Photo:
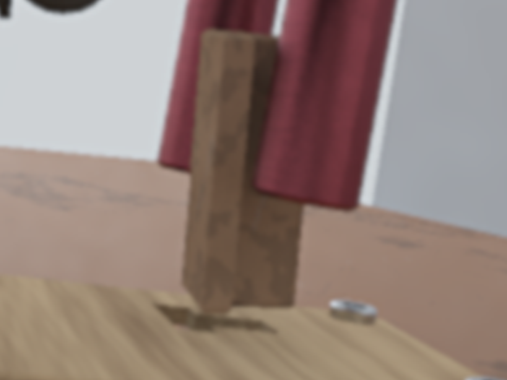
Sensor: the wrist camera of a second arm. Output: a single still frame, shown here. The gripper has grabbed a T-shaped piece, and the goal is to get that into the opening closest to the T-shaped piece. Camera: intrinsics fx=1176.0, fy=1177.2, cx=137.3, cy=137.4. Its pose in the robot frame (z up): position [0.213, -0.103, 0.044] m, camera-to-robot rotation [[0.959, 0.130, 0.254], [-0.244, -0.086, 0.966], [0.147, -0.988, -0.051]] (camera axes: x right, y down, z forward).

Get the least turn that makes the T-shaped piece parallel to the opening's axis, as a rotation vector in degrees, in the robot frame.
[-2, 5, 0]
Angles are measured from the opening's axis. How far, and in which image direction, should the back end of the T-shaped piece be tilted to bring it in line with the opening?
4° to the right
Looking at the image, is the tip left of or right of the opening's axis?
Right
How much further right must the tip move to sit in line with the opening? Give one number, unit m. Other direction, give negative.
-0.0023
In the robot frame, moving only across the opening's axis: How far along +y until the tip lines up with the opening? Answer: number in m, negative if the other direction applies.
0.0007
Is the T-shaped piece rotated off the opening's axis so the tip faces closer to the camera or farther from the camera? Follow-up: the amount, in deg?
Farther, 4°
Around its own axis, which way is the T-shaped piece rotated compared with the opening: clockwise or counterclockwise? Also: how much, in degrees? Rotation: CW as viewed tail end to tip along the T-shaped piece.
Clockwise, 3°
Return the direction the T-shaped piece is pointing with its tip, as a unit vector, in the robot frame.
[0.08, 0.04, -1.00]
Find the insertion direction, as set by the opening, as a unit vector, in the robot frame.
[0.00, 0.00, -1.00]
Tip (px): (239, 302)
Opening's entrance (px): (217, 321)
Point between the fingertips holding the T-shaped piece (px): (247, 187)
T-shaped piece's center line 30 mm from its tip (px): (261, 58)
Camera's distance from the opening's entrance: 14.7 cm
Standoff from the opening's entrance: 0.0027 m
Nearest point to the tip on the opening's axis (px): (221, 299)
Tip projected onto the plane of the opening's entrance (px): (236, 324)
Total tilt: 5°
